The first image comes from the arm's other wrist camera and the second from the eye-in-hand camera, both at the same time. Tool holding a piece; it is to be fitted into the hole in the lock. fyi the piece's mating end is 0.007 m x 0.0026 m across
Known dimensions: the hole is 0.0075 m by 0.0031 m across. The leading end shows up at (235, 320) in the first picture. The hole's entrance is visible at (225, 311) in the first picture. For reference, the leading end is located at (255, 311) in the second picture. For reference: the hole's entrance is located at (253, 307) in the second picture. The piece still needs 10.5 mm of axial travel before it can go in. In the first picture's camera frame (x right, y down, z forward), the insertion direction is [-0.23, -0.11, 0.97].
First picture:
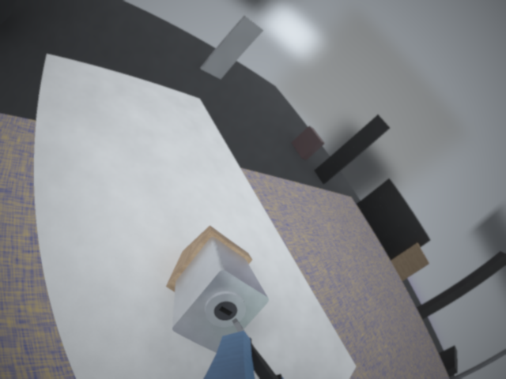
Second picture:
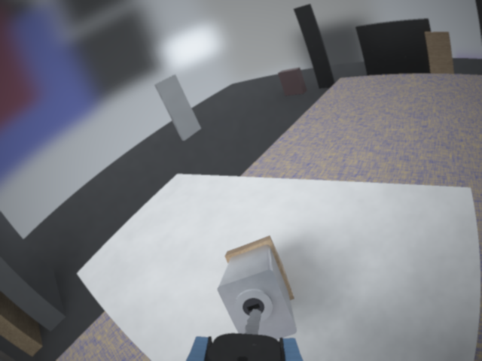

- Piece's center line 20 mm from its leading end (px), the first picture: (246, 340)
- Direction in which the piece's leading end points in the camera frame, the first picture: [-0.31, 0.00, 0.95]
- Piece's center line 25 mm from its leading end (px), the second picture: (250, 331)
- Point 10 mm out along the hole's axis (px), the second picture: (252, 315)
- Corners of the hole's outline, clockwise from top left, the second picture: (246, 307), (258, 303), (260, 307), (248, 311)
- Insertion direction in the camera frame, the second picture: [0.08, 0.01, 1.00]
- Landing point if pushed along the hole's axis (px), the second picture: (255, 302)
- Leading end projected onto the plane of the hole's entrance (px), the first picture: (231, 309)

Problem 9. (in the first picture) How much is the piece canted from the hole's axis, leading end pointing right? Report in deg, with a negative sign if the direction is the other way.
-6

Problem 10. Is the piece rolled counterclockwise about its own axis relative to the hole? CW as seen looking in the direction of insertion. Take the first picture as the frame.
No

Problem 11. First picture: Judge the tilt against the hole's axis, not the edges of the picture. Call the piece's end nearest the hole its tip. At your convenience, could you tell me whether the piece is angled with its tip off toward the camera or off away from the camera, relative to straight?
Away

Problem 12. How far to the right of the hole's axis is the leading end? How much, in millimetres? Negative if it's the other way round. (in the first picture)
3.3

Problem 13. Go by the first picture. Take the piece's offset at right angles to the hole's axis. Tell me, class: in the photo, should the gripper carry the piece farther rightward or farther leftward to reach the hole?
It should carry it farther leftward.
